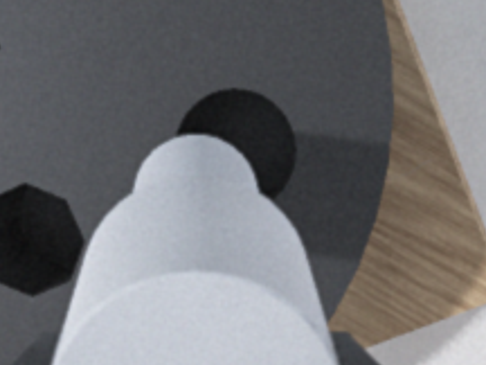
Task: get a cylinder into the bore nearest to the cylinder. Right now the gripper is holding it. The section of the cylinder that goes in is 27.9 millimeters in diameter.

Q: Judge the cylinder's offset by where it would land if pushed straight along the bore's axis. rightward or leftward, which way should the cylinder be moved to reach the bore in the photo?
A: rightward

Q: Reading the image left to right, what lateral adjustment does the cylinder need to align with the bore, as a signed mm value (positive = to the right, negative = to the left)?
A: +7.2 mm

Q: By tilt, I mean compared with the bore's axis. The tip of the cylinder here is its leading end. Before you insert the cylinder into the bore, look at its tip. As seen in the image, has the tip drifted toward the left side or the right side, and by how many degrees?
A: The left side, 8 degrees

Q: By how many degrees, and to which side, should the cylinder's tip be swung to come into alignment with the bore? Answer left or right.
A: 8 degrees, right

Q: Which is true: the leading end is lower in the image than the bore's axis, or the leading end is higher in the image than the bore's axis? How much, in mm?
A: lower, 8.2 mm

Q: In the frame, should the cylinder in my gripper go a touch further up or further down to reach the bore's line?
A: up

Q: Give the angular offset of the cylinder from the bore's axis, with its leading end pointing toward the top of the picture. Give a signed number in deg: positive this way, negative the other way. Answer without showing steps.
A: 7

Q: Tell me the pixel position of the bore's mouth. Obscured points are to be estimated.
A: (234, 151)

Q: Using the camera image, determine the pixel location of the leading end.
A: (195, 194)

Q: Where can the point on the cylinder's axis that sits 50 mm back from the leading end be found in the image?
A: (195, 261)

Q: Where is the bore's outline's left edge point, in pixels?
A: (174, 150)

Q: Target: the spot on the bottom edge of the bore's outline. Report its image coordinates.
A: (234, 213)

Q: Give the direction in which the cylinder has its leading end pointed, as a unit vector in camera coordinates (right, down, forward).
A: [0.00, -0.39, 0.92]

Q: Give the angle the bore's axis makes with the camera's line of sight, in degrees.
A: 9 degrees

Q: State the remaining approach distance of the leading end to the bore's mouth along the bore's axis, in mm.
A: Hard to tell from nearly end-on: roughly 7 to 35 mm. A look from the side would settle it.

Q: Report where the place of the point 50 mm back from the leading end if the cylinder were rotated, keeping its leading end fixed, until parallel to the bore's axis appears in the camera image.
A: (156, 230)

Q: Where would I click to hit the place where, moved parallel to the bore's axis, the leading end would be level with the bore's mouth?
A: (204, 185)

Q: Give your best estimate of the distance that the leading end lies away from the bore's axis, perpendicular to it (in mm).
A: 10.9 mm
